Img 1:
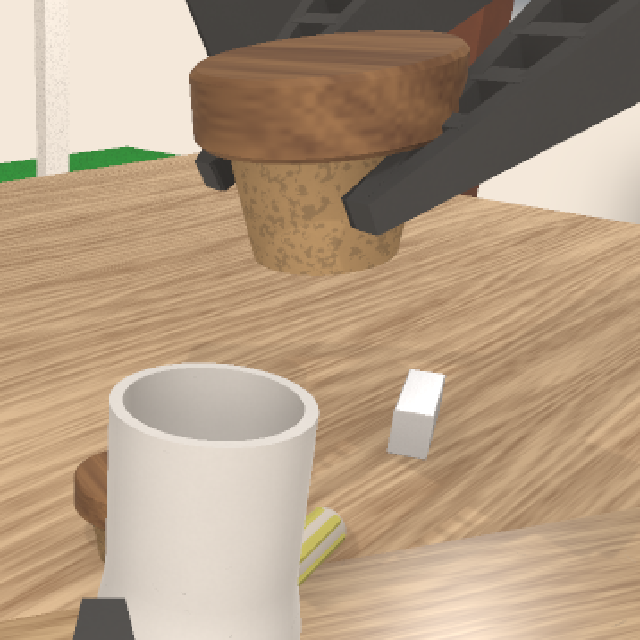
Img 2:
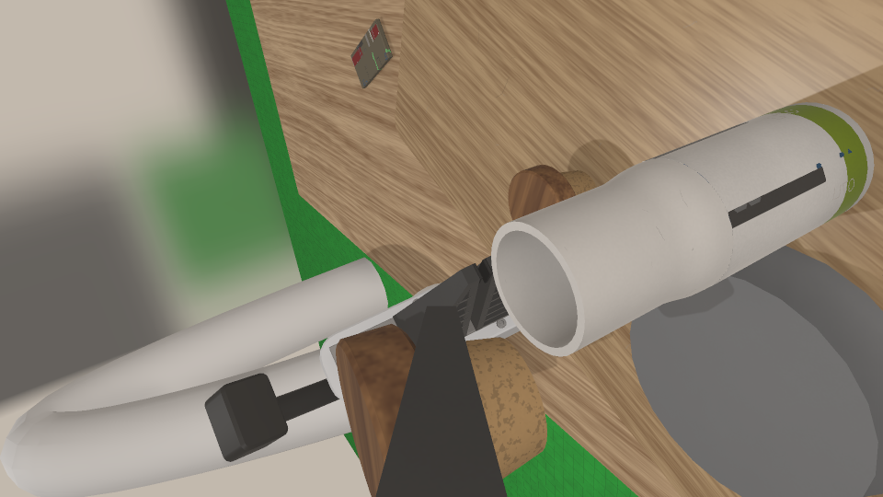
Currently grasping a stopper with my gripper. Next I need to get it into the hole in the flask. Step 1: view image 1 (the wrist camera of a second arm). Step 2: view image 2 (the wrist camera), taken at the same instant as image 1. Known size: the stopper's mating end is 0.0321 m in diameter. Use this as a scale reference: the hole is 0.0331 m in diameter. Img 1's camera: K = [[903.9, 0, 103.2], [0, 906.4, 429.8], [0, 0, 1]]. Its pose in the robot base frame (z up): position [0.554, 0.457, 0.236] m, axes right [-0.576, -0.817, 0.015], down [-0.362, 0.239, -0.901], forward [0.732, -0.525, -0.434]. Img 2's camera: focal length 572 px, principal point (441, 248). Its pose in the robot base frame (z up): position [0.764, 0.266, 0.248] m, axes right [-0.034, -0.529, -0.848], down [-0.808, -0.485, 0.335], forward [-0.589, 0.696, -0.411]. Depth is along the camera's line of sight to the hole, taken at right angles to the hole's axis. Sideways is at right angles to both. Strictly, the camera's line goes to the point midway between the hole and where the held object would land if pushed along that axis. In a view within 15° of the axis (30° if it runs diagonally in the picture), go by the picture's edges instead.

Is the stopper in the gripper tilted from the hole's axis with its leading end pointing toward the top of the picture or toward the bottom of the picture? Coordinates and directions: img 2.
Down
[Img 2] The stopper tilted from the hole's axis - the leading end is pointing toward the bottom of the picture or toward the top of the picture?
Down
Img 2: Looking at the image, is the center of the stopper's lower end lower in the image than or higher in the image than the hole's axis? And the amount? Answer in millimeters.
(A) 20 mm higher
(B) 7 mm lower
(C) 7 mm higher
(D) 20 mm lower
D
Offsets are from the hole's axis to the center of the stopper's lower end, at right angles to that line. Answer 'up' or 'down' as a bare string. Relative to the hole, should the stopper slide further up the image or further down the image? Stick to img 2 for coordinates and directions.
up
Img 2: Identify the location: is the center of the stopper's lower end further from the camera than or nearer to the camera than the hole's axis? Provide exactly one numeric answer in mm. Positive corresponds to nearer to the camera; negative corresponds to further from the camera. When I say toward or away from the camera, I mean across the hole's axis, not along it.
+14
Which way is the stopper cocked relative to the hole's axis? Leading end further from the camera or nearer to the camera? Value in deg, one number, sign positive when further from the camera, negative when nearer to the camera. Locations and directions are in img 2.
-4.3
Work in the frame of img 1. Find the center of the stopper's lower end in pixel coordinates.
(324, 249)
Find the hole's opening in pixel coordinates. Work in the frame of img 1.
(212, 401)
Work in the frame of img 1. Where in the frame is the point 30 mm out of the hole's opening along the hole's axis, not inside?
(224, 237)
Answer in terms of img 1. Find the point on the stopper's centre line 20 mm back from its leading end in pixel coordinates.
(324, 138)
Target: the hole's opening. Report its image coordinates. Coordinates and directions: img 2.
(533, 289)
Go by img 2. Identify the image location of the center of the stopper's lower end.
(515, 394)
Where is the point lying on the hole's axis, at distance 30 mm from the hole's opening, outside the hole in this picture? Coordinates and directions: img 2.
(437, 334)
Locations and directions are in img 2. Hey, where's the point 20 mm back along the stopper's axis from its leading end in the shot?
(430, 425)
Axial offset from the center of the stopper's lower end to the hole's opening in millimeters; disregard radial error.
25 mm
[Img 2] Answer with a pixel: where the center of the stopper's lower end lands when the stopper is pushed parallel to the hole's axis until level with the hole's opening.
(598, 348)
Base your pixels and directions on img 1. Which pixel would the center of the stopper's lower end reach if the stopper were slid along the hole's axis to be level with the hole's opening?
(309, 375)
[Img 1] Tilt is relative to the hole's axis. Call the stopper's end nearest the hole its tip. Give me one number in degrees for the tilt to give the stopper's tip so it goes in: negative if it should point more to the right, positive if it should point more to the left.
+6.8°
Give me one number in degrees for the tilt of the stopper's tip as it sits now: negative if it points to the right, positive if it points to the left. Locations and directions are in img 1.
-6.8°
